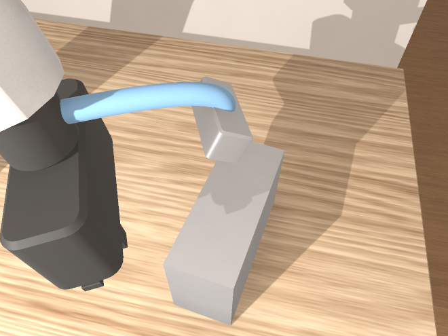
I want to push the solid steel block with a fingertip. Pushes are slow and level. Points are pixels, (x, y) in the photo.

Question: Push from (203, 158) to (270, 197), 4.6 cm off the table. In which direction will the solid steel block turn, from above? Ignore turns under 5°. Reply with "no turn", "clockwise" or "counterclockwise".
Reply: clockwise
